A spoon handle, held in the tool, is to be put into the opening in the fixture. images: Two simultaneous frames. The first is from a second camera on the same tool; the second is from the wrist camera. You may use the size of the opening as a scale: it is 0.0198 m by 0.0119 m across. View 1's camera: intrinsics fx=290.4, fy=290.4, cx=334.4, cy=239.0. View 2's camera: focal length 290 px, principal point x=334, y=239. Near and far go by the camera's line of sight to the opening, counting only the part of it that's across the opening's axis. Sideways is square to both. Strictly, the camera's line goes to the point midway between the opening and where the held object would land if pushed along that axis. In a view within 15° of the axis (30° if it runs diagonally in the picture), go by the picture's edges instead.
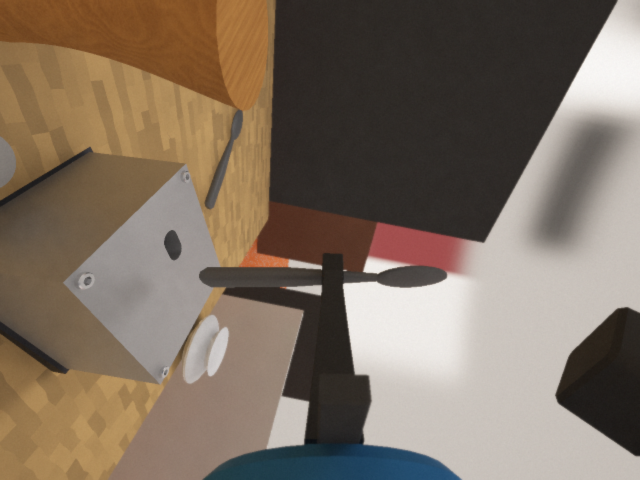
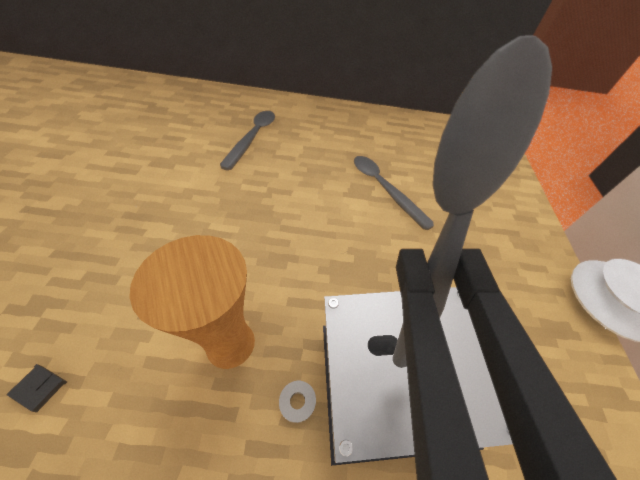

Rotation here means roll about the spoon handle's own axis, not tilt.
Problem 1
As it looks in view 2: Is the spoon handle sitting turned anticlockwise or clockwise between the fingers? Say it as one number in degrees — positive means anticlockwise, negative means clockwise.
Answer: 19
